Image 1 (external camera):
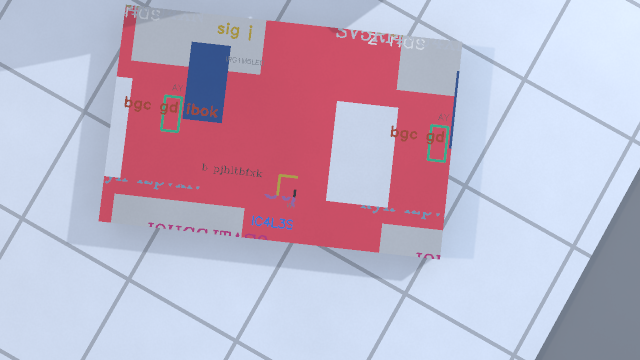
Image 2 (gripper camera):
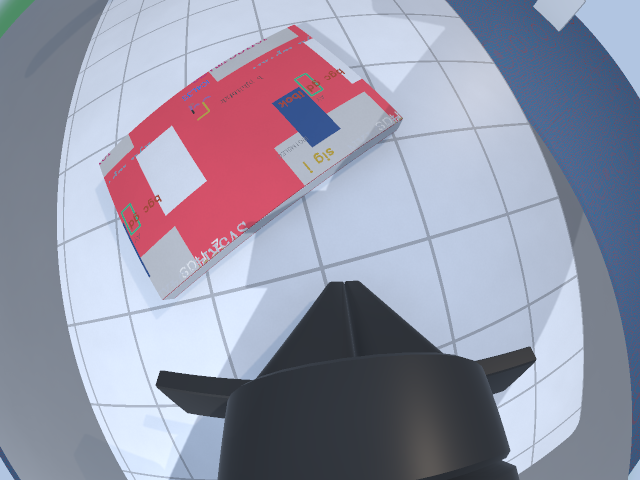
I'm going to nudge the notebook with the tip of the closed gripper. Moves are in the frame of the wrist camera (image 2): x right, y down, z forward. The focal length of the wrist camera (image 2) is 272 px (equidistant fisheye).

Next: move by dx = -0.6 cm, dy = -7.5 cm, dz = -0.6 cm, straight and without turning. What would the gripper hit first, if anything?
Nothing
